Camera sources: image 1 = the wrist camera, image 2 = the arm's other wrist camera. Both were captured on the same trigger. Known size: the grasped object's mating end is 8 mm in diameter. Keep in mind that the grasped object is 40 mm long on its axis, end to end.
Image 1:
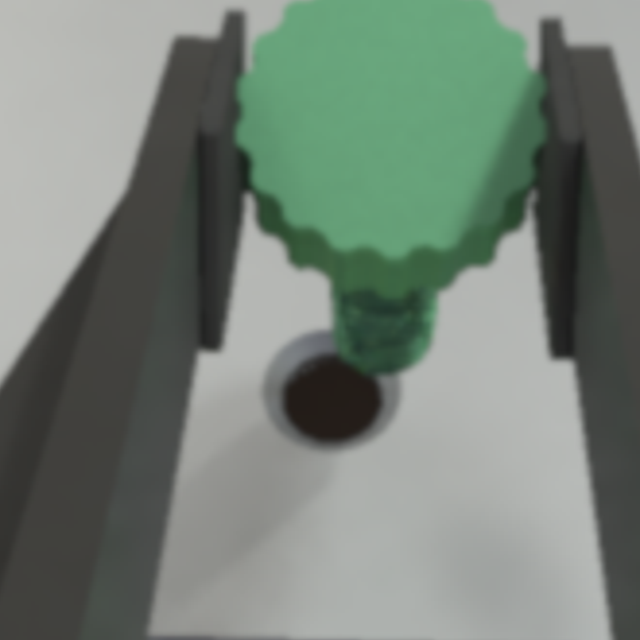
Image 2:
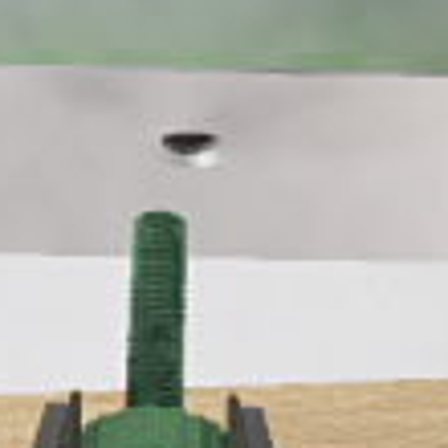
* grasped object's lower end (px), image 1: (383, 328)
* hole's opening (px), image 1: (331, 389)
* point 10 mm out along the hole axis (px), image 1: (330, 325)
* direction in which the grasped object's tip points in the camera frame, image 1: [0.00, 0.43, 0.90]
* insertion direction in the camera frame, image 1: [0.00, 0.60, 0.80]
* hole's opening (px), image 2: (189, 150)
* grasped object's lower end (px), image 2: (159, 224)
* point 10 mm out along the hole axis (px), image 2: (188, 215)
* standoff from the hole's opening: 12.2 mm
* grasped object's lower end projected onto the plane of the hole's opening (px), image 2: (161, 144)
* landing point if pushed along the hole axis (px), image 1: (382, 406)
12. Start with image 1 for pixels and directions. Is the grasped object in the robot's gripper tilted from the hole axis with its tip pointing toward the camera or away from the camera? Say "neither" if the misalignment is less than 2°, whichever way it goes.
away
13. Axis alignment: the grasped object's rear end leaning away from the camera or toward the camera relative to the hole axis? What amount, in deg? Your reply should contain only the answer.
toward, 11°
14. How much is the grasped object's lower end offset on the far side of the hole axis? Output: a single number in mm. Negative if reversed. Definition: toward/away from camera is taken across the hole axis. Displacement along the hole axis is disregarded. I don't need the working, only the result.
-1.6
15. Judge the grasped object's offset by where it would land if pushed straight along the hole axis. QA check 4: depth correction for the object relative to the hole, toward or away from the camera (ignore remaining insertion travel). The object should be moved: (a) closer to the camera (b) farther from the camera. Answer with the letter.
b
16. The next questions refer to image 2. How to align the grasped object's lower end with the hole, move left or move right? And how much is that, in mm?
right, 4.0 mm
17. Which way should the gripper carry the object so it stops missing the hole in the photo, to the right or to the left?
It should carry it to the right.
